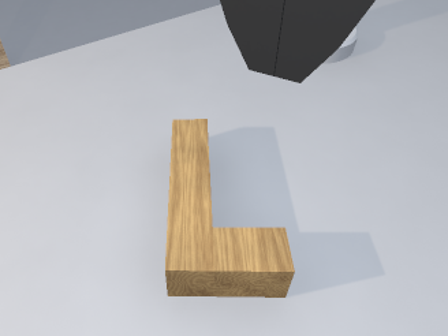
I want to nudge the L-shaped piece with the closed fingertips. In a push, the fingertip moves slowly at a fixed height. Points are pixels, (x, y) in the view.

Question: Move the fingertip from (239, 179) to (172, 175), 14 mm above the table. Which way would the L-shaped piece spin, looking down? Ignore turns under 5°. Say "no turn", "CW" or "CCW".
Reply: CCW
